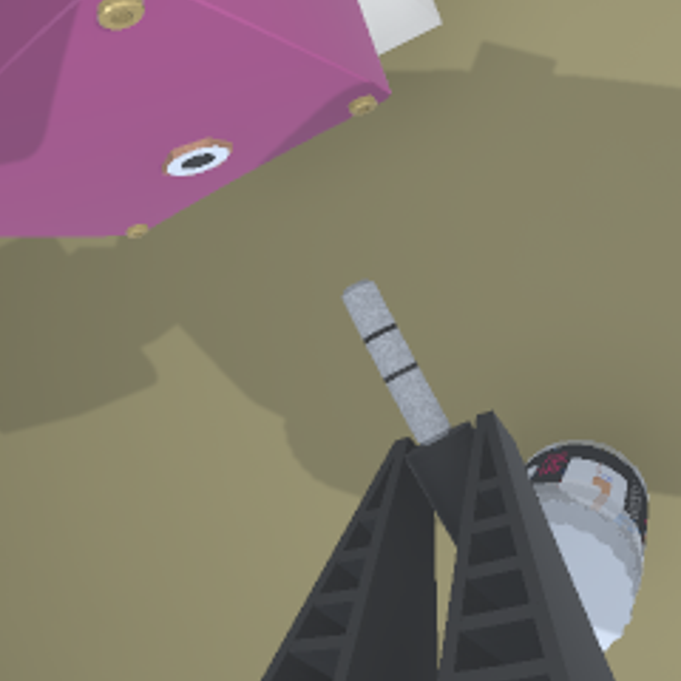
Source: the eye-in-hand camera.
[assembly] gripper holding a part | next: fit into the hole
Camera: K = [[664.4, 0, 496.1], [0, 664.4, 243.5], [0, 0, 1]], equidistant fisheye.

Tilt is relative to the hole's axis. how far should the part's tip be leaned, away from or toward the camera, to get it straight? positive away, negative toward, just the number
-4°

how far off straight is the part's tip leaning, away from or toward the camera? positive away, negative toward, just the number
+4°

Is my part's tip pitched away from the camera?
Yes.

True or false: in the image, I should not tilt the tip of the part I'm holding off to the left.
True

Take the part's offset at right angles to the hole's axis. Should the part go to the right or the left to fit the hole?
It should go to the left.
